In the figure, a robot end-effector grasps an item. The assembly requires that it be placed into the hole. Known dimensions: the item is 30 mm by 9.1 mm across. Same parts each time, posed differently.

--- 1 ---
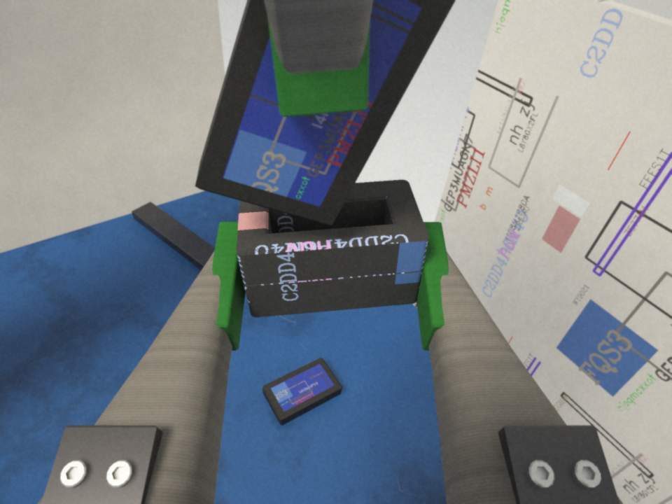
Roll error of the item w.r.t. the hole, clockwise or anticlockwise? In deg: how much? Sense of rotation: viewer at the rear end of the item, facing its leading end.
0.0°
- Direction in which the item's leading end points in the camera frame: [-0.40, 0.70, 0.58]

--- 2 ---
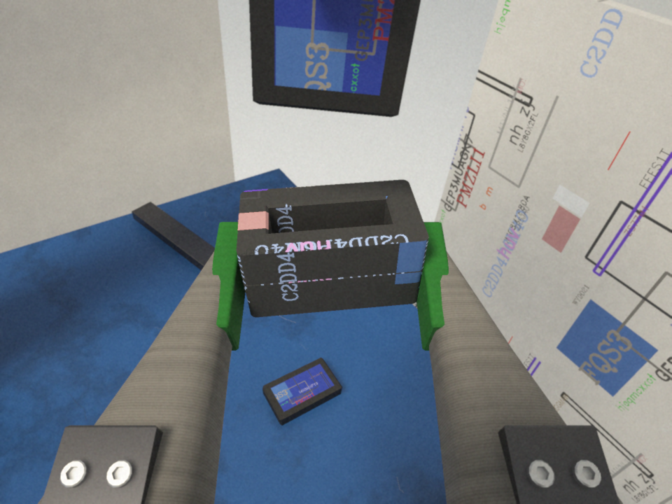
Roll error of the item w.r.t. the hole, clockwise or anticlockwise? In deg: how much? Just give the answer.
Clockwise, 8.1°
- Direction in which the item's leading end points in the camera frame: [-0.08, 0.72, 0.69]

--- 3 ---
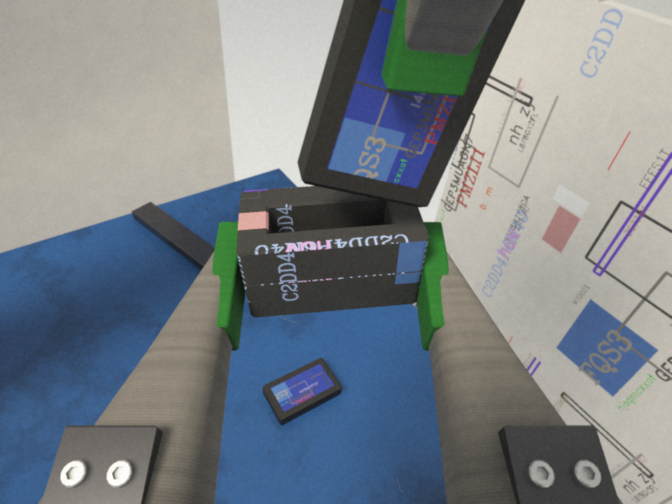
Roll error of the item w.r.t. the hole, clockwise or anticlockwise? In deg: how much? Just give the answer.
Anticlockwise, 2.3°
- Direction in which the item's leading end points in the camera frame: [-0.30, 0.80, 0.52]

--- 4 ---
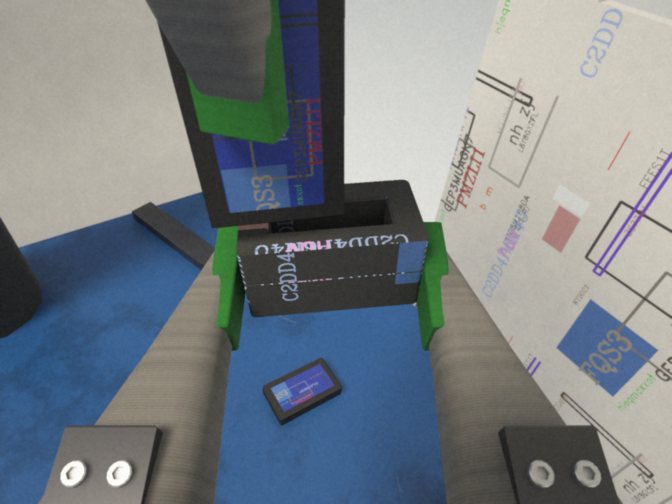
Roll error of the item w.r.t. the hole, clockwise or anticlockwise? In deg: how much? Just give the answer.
Anticlockwise, 2.4°
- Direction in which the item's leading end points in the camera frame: [0.02, 0.71, 0.70]

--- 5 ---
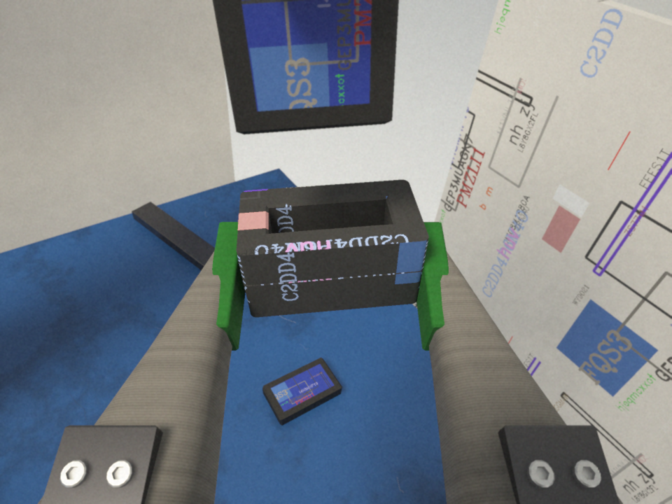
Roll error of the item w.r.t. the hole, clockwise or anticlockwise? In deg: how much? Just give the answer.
0.0°
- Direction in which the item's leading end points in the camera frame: [0.03, 0.76, 0.65]
